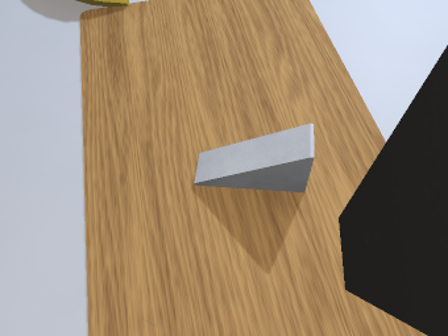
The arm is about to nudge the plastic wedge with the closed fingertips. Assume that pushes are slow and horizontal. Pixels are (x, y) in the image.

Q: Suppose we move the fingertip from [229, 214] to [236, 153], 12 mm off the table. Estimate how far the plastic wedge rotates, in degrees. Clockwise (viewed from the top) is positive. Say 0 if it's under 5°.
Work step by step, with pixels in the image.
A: In the image, it goes mostly up.
The center of mass is at [267, 163].
The push's line passes left of the center of mass.
Pushing up, left of the center of mass, turns it clockwise.
Answer: 40
